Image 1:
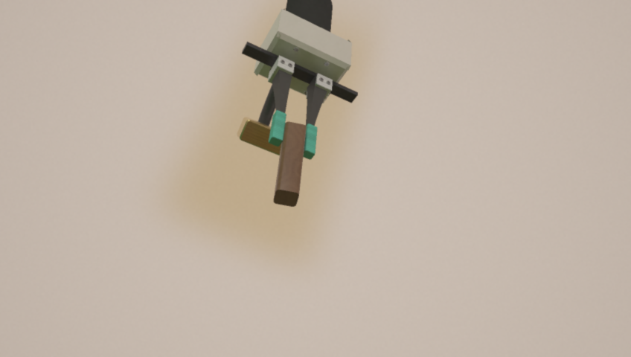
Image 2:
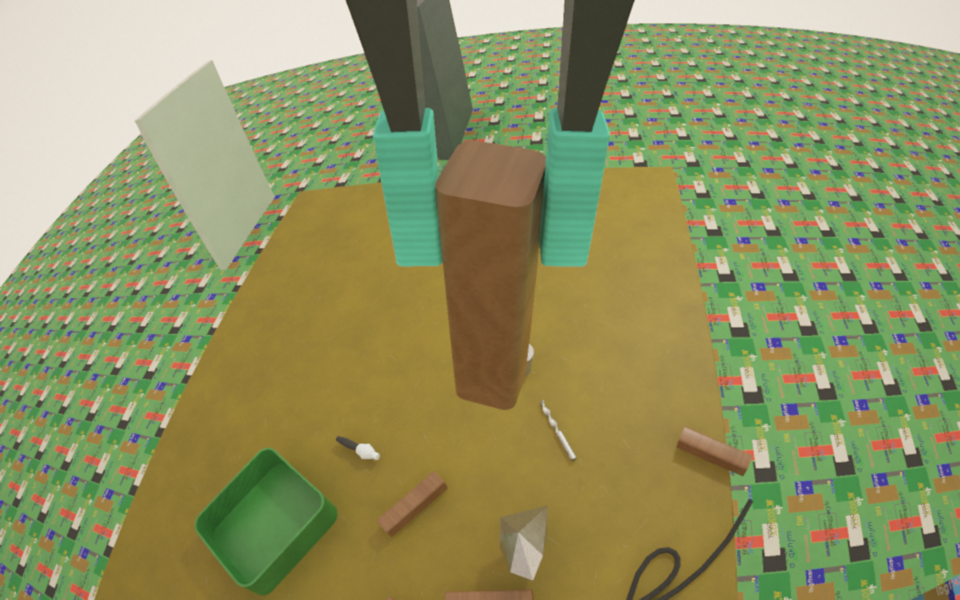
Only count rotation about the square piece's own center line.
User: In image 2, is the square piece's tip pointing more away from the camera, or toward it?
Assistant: away
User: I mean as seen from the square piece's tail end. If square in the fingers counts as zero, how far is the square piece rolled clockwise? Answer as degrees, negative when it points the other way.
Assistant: 16
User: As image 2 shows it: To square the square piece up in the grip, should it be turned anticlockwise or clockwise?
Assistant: anticlockwise
